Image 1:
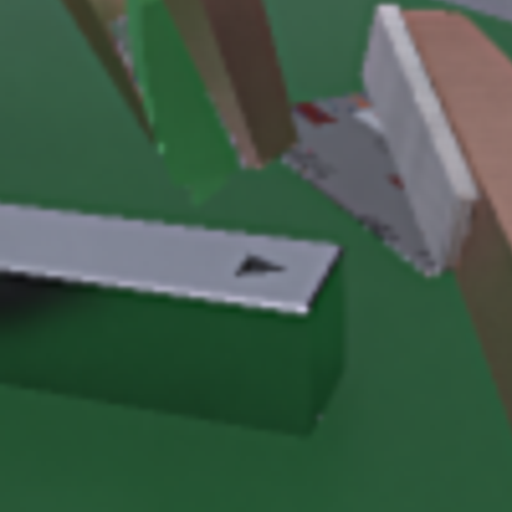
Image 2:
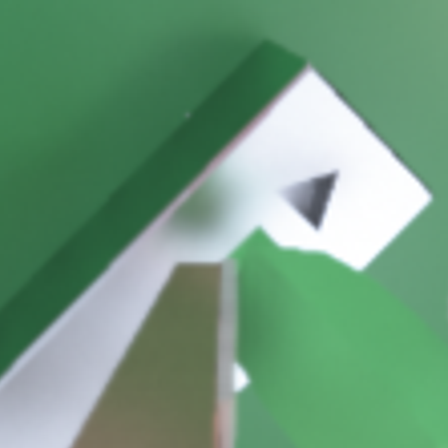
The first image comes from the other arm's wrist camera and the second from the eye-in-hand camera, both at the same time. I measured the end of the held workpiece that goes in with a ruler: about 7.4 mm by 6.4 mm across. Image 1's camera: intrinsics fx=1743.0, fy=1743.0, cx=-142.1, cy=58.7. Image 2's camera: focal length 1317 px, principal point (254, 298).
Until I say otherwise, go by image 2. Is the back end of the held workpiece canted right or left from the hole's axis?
right

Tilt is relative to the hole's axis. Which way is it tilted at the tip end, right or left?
left

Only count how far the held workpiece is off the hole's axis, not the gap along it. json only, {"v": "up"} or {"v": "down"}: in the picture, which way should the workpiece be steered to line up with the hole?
{"v": "up"}

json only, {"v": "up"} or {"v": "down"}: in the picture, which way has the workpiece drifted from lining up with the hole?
{"v": "down"}

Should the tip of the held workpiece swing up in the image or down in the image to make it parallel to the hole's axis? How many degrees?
down, 14°

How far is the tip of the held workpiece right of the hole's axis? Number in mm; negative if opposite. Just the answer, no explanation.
-10.2

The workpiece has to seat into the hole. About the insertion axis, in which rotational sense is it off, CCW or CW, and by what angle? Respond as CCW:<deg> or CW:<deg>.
CCW:30

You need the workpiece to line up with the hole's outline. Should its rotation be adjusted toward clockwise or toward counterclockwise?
It should be adjusted toward clockwise.
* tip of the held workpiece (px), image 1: (202, 189)
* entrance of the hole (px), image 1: (257, 266)
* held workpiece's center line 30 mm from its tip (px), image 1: (176, 39)
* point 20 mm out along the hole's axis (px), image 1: (254, 146)
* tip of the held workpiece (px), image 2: (246, 257)
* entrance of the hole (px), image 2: (311, 198)
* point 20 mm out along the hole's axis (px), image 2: (364, 246)
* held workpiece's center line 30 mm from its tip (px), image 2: (390, 415)
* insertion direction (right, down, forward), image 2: [-0.24, -0.32, 0.92]
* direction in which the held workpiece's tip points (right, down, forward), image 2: [-0.45, -0.51, 0.73]
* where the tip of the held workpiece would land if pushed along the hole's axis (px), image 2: (226, 233)
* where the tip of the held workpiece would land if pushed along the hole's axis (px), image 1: (204, 246)
